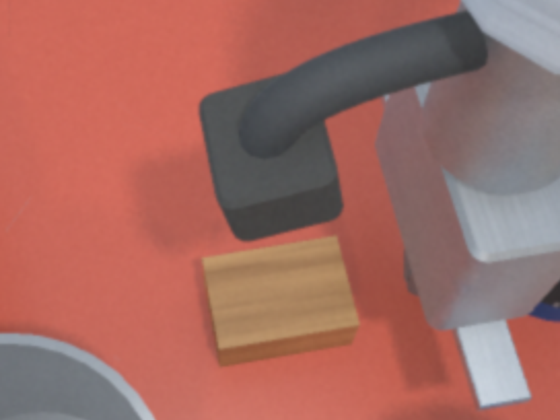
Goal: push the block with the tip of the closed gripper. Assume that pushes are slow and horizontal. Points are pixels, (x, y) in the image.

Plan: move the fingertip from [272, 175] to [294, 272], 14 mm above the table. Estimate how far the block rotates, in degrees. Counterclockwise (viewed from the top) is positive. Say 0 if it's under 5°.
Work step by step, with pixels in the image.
In the image, it goes mostly down.
The center of mass is at [277, 301].
The push's line passes right of the center of mass.
Pushing down, right of the center of mass, turns it clockwise.
Answer: -13
